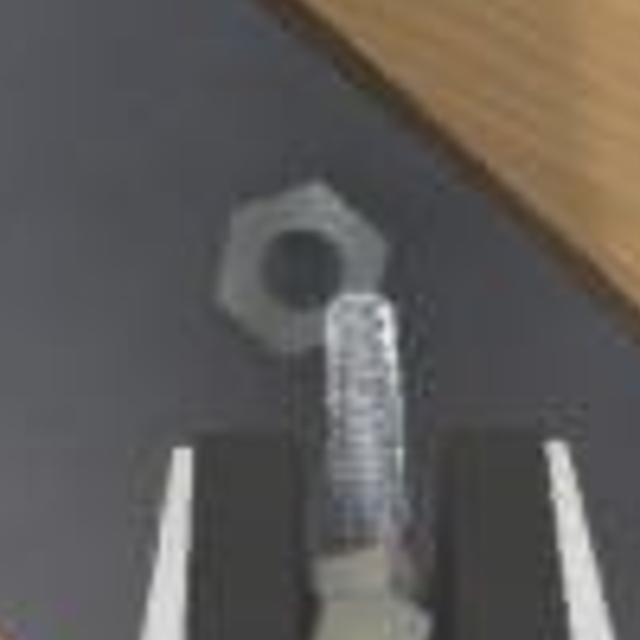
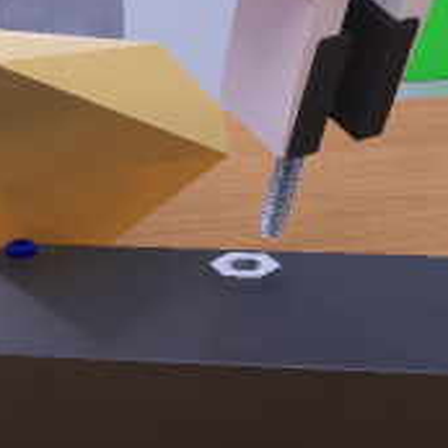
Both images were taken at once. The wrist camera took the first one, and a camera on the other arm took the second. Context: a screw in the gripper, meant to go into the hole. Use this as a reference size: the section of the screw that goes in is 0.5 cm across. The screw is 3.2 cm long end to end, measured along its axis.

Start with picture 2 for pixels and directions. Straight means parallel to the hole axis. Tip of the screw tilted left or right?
Left
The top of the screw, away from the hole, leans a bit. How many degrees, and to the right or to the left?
12.1° to the right
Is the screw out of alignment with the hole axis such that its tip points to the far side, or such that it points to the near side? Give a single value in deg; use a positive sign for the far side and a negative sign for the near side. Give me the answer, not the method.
17.4
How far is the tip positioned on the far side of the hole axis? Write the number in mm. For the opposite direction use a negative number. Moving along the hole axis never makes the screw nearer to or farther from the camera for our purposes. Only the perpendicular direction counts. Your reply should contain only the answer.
1.1
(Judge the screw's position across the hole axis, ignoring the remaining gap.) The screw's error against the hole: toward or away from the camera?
Away
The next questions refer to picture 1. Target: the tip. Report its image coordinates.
[361, 317]
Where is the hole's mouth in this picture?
[302, 271]
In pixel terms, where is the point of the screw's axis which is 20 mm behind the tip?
[367, 500]
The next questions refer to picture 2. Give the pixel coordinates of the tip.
[269, 231]
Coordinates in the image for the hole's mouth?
[245, 264]
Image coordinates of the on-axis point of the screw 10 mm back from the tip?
[281, 189]
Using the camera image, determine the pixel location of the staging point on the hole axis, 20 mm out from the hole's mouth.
[245, 164]
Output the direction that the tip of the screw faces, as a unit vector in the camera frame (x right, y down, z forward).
[-0.14, 0.72, 0.67]
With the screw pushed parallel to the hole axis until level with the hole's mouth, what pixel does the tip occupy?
[268, 262]
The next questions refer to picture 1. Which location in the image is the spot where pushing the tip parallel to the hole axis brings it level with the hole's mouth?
[358, 294]
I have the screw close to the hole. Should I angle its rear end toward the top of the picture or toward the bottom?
Top
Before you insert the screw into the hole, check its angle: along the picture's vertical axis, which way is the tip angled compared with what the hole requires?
Up
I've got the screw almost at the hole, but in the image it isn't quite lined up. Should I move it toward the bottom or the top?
top
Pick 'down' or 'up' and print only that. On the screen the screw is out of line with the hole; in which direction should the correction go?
up
